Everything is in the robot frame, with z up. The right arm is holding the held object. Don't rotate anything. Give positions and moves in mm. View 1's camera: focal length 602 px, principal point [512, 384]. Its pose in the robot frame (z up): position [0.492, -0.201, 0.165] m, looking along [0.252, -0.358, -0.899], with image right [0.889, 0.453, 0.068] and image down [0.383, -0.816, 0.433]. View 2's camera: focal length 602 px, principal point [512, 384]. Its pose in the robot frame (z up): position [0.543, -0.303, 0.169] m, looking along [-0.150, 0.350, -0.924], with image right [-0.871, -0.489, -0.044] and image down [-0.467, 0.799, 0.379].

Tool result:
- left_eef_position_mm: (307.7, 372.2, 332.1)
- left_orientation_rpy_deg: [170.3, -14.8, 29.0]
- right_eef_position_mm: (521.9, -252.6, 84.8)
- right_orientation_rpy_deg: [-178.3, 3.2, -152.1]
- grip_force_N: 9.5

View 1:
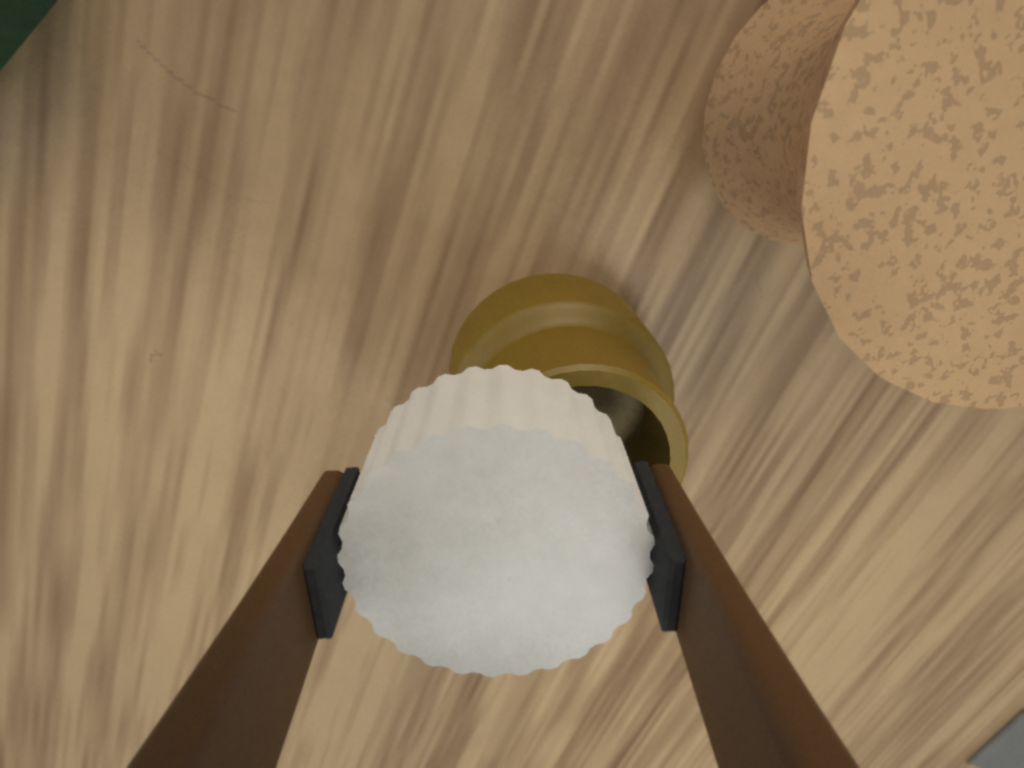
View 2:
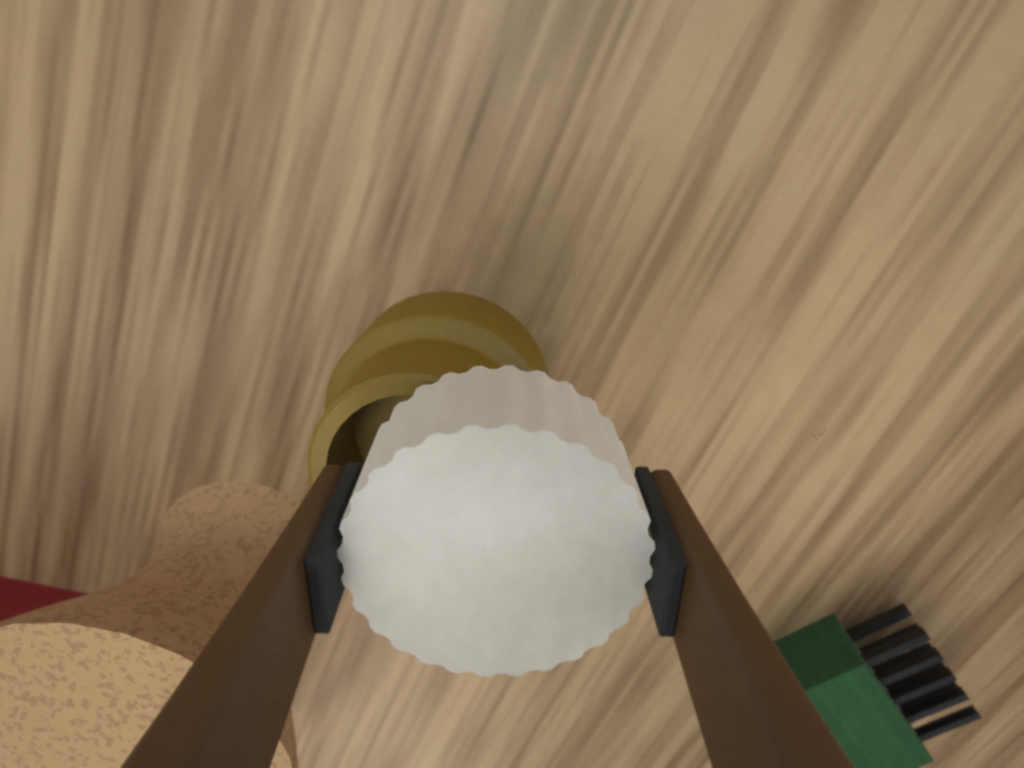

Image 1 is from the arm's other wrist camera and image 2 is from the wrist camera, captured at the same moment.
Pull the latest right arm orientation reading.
[-178.3, 3.2, -152.1]
